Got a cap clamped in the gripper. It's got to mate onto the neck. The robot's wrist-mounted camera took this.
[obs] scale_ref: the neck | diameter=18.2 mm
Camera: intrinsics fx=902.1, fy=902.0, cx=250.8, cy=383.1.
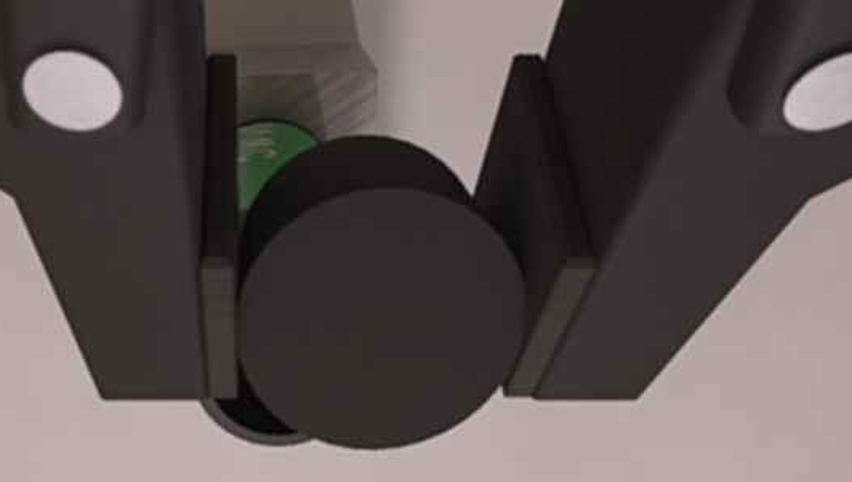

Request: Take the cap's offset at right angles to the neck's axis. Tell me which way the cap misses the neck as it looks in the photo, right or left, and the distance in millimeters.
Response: Right, 9.3 millimeters
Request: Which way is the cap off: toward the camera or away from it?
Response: Toward the camera, 14.6 mm.
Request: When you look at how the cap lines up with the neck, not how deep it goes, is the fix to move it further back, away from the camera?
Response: Yes
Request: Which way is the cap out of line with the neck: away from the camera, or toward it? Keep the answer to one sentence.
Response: It is out of line toward the camera.
